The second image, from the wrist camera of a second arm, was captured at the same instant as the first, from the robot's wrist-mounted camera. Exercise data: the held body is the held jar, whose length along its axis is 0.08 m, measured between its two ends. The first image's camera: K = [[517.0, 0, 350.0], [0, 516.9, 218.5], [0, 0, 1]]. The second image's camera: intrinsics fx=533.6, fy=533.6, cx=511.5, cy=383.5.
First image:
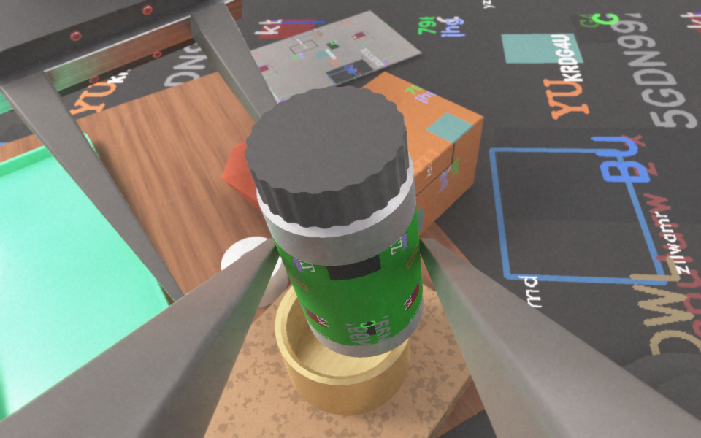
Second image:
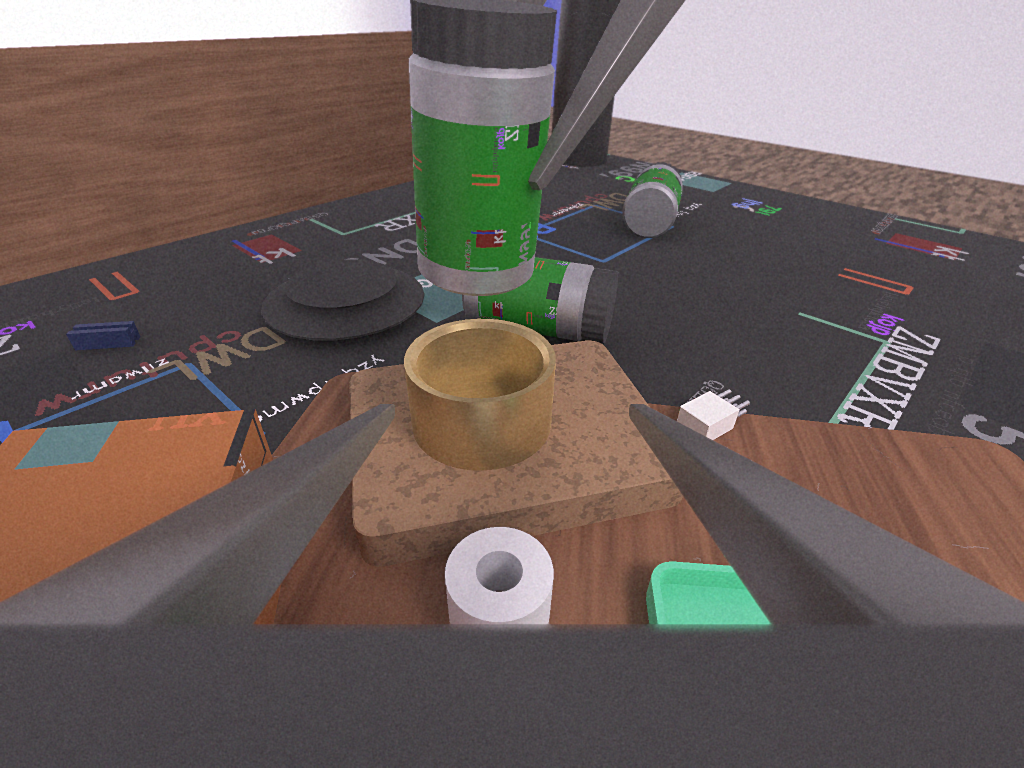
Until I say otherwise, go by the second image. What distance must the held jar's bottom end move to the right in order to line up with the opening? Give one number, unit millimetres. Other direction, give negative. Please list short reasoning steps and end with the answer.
Leading end at (475, 269), opening at (480, 355)
Gap along the axis ≈ 27.9 mm
Pushed straight in, it lands at (477, 335)
Its miss has a component of 2.0 px to the left
Scale that way ≈ 2.6 px/mm
Offset = 2.0 / 2.6 = 0.8 mm
=> 0.8
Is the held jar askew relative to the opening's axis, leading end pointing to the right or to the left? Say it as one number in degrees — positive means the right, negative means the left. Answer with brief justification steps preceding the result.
Leading end at (475, 269)
50 mm back along its center line: (480, 121)
If it were straight, that would be at (471, 119)
The difference has a component of 8.9 px to the right
At about 3.25 px/mm, that's 8.9 / 3.25 = 2.7 mm
Its top leans asin(2.7 / 50) = 3° that way, so its leading end points to the left
=> -3
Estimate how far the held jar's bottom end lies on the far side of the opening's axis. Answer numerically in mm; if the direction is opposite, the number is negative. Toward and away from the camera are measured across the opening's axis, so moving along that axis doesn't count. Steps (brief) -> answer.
The second image: leading end at (475, 269), opening at (480, 355)
The first image: leading end at (365, 305), opening at (342, 319)
Let g be the gap along the axis, d the offset away from the second image's camera, and s the offset to the right in the second image
s ≈ -0.8 mm
In the second image it looks 31.5 mm out along the axis: 0.84 g + 0.55 d = 31.5
In the first image it looks 3.4 mm out along the axis: 0.5 g - 0.73 d - 0.47 s = 3.4
Solving: g = 27.8 mm, d = 14.9 mm
=> 14.9
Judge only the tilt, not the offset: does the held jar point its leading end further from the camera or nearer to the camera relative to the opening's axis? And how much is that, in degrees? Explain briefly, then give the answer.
Leading end at (475, 269)
50 mm back along its center line: (480, 121)
If it were straight, that would be at (471, 119)
The difference has a component of 1.8 px nearer to the camera
At about 0.63 px/mm, that's 1.8 / 0.63 = 2.9 mm
Its top leans asin(2.9 / 50) = 3° that way, so its leading end points further from the camera
=> further, 3°
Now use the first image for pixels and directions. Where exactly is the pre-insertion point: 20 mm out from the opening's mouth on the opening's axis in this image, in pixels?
(338, 293)
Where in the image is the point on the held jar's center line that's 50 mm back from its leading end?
(343, 214)
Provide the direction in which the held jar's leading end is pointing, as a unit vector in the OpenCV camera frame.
[0.15, 0.65, 0.75]
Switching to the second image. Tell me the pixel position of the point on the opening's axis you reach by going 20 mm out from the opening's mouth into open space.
(479, 308)
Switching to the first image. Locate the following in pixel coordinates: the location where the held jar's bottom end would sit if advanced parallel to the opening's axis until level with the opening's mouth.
(368, 342)
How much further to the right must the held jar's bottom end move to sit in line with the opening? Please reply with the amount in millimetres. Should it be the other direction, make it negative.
-9.2
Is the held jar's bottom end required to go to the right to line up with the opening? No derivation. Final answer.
no
